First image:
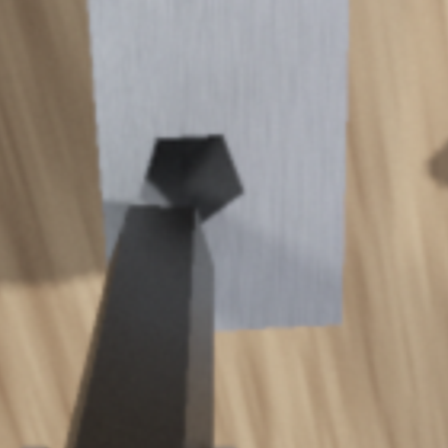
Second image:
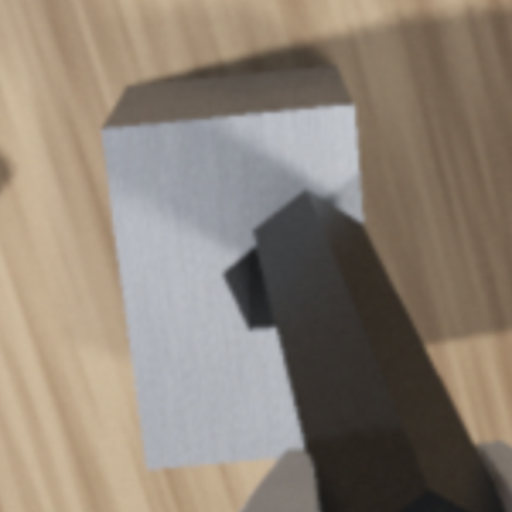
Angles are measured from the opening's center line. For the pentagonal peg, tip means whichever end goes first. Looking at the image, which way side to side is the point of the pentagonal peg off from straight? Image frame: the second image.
Left

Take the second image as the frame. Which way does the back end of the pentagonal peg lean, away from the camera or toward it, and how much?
Away from the camera, 3 degrees.

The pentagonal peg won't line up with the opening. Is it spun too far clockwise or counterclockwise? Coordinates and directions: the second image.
It's spun 3° too far clockwise.

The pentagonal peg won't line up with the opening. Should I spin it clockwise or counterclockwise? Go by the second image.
Spin it 3° counterclockwise.

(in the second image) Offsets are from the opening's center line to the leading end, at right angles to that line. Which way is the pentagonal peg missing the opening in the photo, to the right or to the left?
It's missing it to the right.

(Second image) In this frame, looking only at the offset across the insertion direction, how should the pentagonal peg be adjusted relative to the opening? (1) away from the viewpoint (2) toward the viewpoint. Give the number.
1

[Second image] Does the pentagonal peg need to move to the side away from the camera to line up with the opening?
Yes
